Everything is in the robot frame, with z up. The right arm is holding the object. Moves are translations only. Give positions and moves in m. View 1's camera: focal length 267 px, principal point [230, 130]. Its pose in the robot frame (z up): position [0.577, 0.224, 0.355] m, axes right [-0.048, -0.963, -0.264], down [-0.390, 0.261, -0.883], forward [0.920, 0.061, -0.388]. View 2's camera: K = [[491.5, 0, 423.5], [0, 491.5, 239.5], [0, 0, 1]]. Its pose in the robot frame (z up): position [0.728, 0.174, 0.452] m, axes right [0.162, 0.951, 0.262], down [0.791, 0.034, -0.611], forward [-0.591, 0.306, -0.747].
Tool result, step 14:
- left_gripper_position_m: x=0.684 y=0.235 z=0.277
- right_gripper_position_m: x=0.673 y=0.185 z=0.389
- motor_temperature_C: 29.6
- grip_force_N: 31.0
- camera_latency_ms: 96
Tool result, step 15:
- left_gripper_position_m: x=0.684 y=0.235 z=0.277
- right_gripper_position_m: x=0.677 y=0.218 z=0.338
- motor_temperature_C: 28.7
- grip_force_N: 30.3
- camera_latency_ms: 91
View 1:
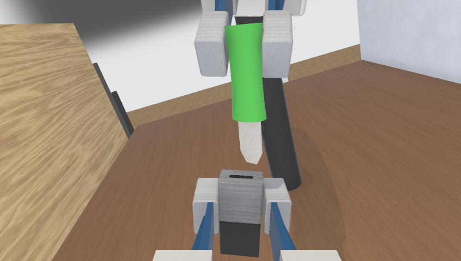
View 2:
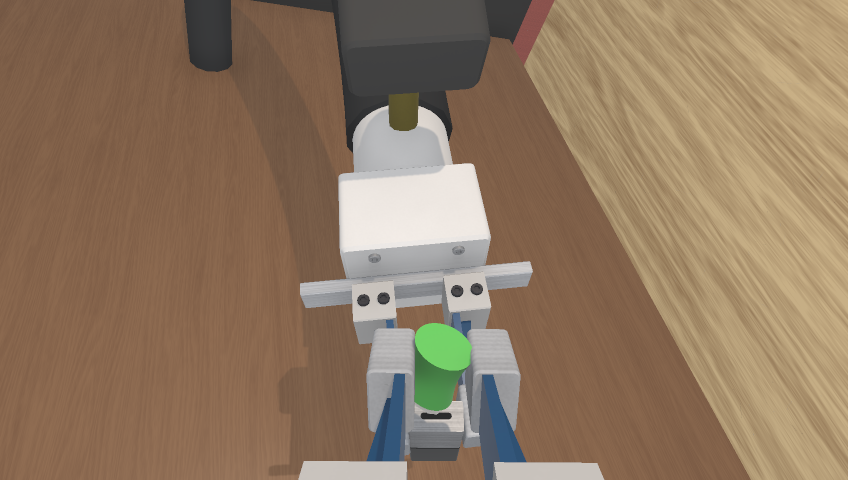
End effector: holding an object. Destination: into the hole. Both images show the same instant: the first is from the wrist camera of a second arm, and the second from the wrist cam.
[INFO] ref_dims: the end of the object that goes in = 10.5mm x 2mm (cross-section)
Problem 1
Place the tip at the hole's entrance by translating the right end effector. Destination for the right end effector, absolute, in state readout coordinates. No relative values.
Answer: x=0.678 y=0.224 z=0.332
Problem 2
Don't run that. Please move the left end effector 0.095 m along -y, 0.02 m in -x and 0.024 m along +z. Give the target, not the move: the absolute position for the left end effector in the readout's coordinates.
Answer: x=0.664 y=0.140 z=0.301
